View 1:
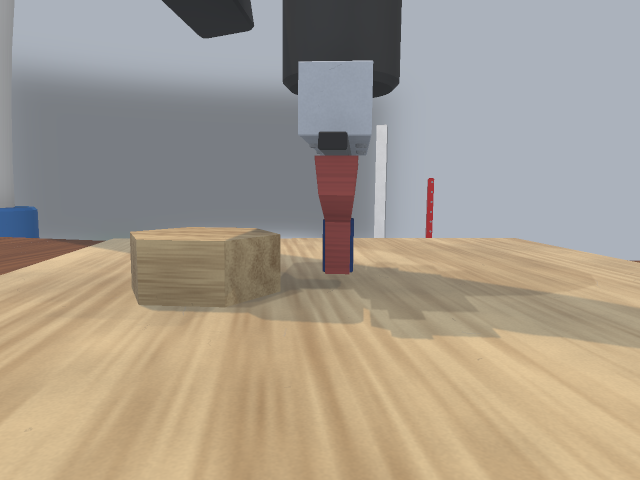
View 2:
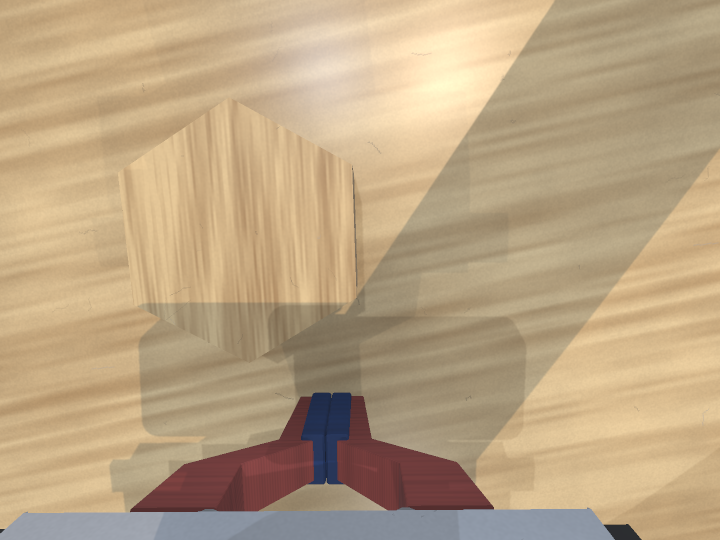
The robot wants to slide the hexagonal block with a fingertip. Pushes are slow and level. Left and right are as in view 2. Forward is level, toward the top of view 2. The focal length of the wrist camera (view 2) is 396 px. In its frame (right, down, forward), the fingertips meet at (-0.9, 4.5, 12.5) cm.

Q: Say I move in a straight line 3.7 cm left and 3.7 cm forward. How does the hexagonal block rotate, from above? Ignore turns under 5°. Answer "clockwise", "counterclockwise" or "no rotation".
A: clockwise
